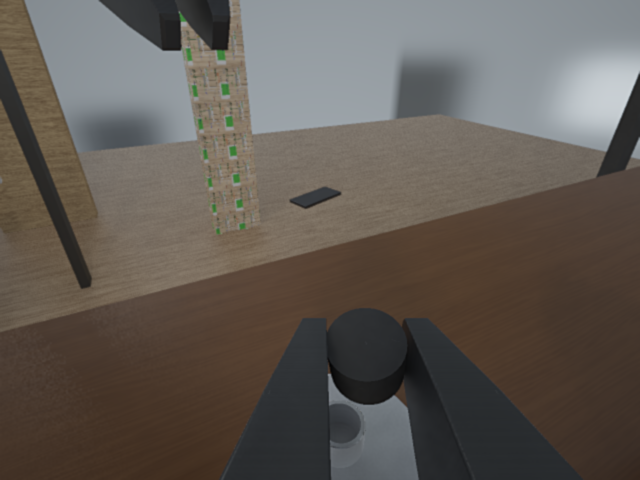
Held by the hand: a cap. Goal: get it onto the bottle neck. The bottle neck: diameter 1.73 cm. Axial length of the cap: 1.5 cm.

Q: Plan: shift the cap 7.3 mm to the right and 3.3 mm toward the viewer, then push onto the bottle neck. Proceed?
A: No. That move goes the wrong way. Swing the cap's rear end 5 deg to the right and 15 deg away from the viewer, pivoting on its leading end. Move the cap 7.3 mm to the left and 3.3 mm toward the viewer. Then guide it straight on.
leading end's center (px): (366, 367)
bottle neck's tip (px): (339, 422)
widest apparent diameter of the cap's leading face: 74 px
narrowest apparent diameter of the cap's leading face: 69 px
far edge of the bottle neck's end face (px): (342, 399)
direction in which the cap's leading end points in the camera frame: [0.12, 0.72, 0.68]
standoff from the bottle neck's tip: 24.1 mm
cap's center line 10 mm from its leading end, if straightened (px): (369, 344)
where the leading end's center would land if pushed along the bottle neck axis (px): (362, 416)
